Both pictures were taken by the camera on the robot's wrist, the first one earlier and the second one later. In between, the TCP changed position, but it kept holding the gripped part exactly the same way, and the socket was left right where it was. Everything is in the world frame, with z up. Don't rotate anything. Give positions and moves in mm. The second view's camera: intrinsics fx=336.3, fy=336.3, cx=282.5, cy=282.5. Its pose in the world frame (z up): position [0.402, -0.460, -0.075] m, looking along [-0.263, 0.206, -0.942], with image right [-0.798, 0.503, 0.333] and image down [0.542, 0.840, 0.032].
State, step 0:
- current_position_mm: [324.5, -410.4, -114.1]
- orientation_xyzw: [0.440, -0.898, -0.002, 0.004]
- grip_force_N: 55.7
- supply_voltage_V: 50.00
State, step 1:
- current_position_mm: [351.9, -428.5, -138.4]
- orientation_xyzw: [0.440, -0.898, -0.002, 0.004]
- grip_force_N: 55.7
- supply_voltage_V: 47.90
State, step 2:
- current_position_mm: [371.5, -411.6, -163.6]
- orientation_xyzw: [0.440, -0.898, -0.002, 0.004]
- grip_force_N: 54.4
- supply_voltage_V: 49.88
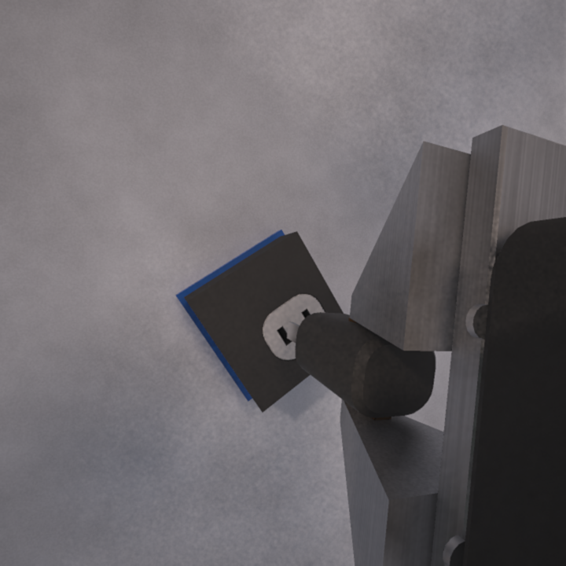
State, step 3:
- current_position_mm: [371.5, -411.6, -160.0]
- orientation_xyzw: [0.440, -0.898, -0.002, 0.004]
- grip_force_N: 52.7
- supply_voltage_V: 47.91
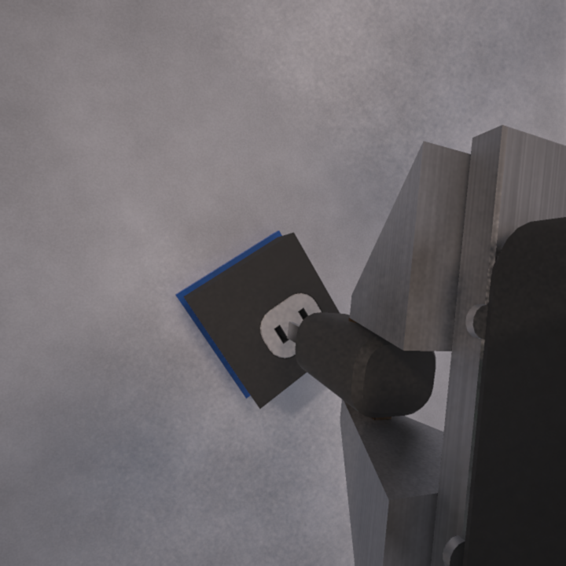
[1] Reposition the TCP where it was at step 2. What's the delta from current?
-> [0.0, 0.0, -3.6]
